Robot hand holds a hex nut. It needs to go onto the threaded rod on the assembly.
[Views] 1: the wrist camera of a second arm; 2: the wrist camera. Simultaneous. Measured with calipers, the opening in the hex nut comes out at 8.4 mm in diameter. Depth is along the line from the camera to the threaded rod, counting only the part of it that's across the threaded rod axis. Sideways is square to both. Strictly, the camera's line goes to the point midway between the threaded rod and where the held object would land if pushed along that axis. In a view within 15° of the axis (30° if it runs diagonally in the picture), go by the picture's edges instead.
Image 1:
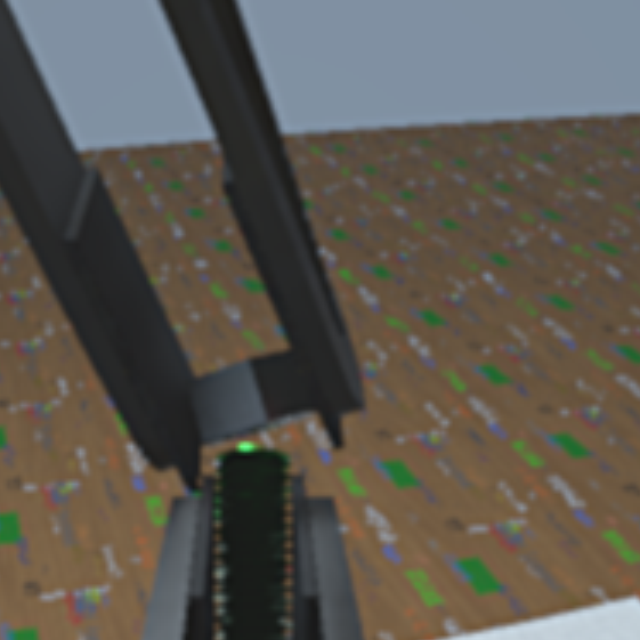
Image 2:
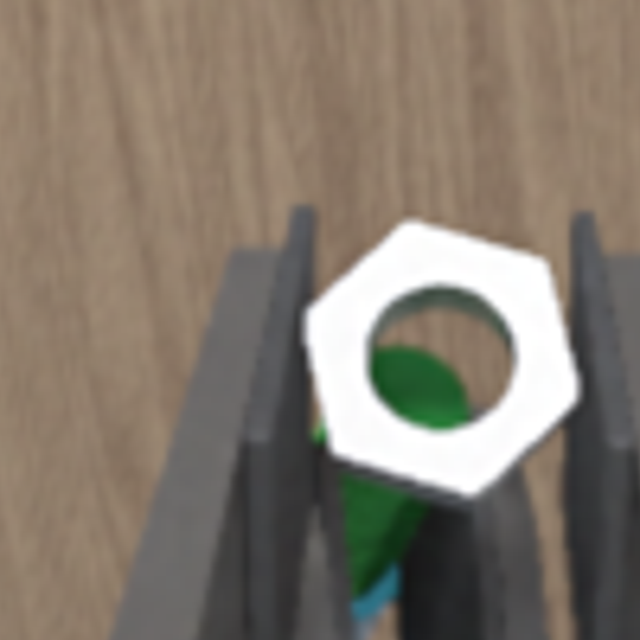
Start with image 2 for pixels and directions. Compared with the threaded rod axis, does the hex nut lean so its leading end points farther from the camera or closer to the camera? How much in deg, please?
21° farther
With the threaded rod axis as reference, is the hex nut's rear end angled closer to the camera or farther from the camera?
closer
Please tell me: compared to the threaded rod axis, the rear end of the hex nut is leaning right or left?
left
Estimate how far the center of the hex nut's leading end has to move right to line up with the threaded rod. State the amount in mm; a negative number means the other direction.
-1.2
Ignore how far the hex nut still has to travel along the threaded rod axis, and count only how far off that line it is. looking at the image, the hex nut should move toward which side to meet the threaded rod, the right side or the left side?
the left side
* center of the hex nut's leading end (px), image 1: (264,429)
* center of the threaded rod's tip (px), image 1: (253,455)
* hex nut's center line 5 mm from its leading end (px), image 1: (250,383)
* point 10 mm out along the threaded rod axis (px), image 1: (253,363)
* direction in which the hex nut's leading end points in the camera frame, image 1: [0.29, 0.94, -0.15]
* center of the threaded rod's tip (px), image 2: (406,401)
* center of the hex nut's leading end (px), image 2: (440,383)
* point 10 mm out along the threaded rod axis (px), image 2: (449,314)
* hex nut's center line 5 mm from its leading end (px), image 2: (440,364)
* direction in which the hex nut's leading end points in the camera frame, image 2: [0.03, 0.41, 0.91]
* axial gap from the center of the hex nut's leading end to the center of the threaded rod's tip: 2.7 mm
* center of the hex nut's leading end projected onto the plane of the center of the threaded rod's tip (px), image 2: (428,405)
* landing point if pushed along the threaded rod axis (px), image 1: (264,454)
